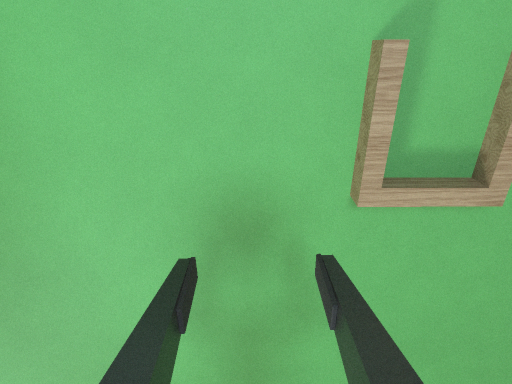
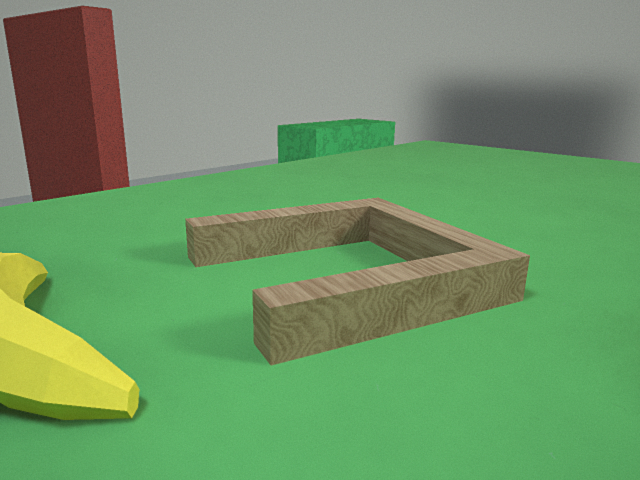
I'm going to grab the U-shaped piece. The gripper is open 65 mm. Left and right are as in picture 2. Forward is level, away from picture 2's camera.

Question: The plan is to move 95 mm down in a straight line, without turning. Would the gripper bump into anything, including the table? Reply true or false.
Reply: false
